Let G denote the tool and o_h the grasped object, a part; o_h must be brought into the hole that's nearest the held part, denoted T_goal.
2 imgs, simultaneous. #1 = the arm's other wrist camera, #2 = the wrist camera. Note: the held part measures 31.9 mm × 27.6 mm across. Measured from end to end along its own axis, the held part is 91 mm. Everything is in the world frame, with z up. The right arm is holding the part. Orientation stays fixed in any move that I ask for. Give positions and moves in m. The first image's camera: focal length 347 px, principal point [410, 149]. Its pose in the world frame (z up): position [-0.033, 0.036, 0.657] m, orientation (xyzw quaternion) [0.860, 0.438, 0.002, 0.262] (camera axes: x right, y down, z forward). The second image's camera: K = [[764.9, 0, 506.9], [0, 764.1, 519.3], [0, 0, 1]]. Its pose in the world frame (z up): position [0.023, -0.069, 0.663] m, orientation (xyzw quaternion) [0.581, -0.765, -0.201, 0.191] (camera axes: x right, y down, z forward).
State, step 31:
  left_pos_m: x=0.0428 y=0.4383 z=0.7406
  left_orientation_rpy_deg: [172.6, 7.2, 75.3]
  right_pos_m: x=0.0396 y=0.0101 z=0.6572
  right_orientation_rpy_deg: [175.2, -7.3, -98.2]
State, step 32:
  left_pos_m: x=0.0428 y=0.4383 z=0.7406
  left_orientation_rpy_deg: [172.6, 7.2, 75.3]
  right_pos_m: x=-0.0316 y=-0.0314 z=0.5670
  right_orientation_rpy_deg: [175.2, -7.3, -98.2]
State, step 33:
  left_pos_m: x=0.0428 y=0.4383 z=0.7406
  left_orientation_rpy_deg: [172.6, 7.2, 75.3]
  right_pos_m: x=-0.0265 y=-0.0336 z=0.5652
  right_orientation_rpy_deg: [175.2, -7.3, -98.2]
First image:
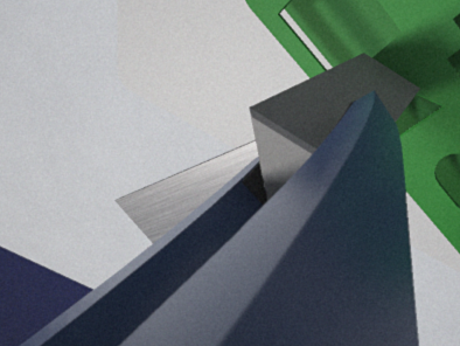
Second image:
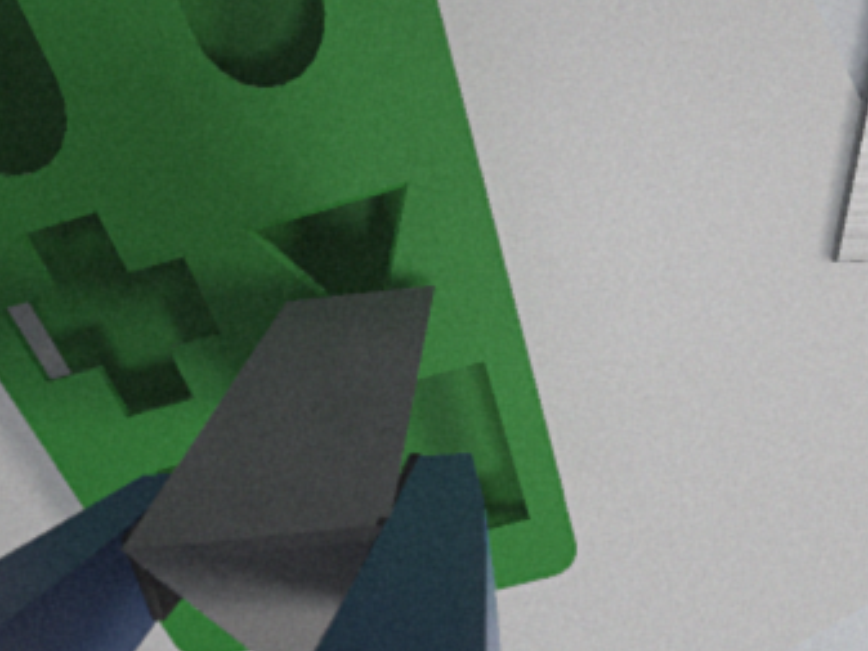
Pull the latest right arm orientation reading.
[175.2, -7.3, -98.2]

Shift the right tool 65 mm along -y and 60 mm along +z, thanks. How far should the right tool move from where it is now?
x=0.0000 y=-0.0650 z=0.0600

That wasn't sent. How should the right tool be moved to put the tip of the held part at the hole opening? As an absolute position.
x=-0.0099 y=-0.0334 z=0.5624
